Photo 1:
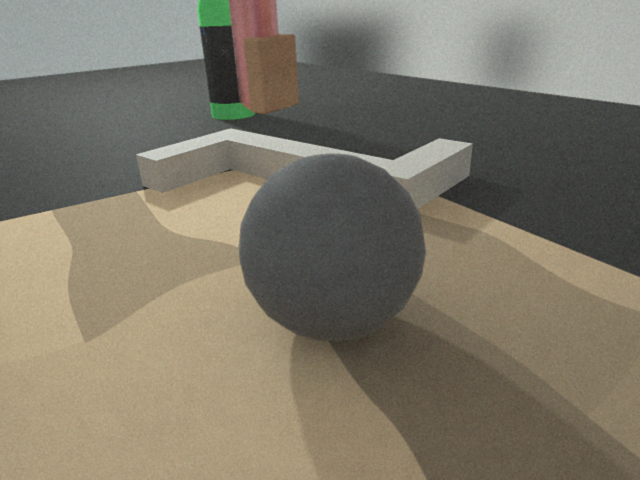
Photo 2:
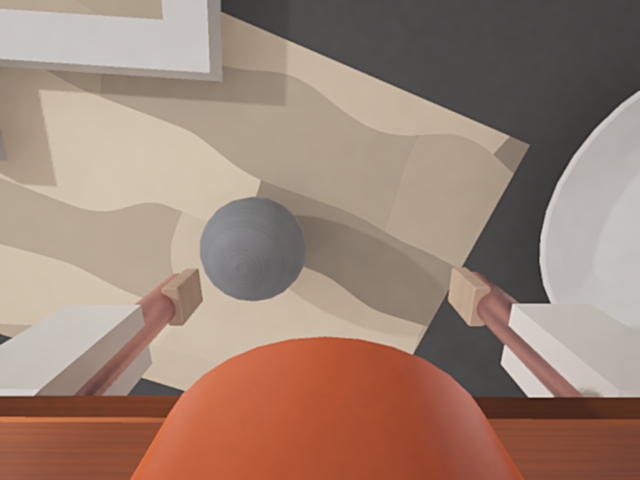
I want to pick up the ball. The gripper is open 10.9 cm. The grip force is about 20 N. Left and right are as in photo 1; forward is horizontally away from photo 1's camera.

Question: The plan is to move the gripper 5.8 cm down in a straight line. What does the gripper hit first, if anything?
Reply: The ball
